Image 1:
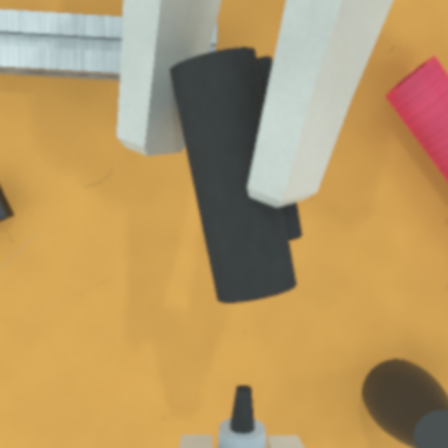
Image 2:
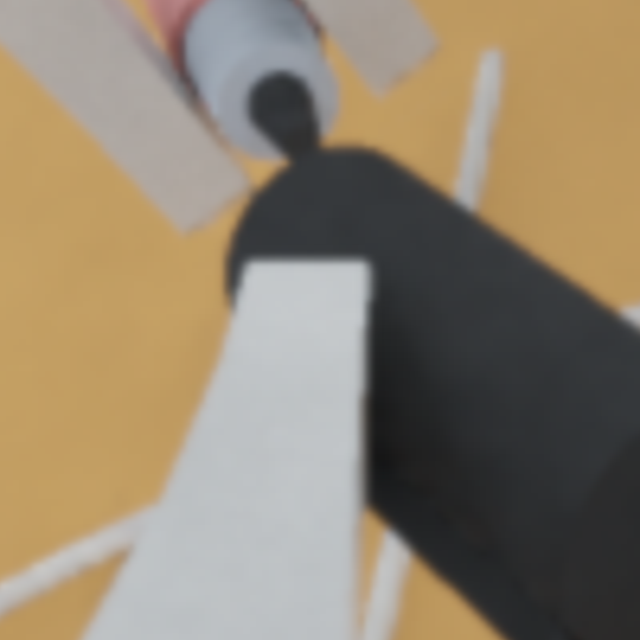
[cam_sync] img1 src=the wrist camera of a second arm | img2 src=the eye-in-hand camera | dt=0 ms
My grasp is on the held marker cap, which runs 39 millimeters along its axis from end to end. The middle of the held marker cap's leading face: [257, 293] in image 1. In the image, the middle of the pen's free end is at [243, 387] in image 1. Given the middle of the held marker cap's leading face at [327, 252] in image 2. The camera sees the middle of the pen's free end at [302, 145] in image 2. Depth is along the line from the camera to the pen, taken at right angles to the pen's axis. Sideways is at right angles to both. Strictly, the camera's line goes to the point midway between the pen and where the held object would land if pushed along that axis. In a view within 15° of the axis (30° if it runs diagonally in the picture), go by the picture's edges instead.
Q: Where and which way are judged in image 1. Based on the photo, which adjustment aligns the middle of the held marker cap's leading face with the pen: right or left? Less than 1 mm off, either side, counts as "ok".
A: Left

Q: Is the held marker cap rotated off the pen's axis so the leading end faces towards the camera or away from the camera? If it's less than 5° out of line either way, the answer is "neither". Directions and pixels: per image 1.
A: Towards

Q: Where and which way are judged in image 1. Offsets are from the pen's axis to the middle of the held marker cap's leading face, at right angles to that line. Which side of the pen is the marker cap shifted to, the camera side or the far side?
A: The camera side, 1.5 mm.

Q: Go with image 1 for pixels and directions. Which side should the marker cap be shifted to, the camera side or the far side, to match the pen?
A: The far side, 1.5 mm.

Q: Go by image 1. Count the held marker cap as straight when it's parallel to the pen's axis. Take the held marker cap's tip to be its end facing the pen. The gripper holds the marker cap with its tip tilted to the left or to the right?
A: The tip is tilted to the right.

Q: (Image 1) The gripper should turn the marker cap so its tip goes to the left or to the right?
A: So the tip goes to the left.
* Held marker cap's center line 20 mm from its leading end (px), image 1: [235, 179]
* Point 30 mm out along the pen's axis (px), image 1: [250, 232]
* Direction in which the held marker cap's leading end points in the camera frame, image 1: [0.21, 0.95, 0.23]
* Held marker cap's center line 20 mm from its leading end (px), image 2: [489, 380]
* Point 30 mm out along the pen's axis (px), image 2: [400, 328]
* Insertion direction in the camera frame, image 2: [-0.25, -0.25, 0.94]
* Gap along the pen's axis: 19.5 mm
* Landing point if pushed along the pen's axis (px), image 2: [271, 141]
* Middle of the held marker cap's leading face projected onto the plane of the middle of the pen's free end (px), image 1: [252, 391]

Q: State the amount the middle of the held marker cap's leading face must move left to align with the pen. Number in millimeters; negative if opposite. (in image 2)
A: -1.8

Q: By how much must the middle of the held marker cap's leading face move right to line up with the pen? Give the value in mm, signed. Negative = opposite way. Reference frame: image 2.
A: +1.8

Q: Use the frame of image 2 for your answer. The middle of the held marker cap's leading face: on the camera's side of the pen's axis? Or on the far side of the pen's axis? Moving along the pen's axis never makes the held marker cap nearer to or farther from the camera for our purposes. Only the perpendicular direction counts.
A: Camera's side

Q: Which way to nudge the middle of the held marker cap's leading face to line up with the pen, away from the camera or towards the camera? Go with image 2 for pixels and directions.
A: Away
